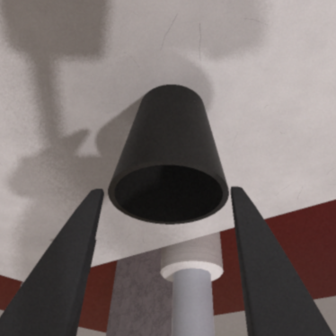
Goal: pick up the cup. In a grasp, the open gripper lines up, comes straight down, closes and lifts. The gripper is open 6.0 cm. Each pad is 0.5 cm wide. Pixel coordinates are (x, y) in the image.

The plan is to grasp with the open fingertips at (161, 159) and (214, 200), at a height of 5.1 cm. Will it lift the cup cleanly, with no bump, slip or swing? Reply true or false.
true
